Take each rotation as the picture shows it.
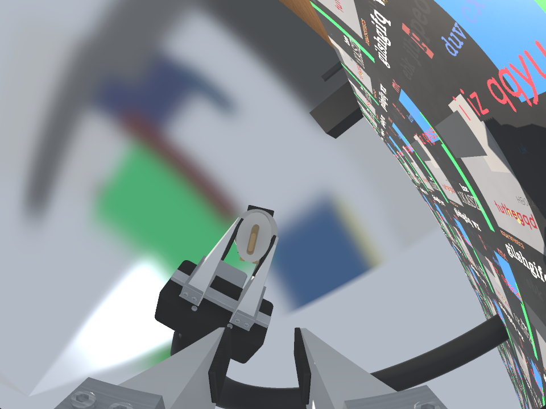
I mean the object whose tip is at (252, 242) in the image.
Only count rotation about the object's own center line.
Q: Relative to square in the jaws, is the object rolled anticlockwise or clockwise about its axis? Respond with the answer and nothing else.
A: Anticlockwise
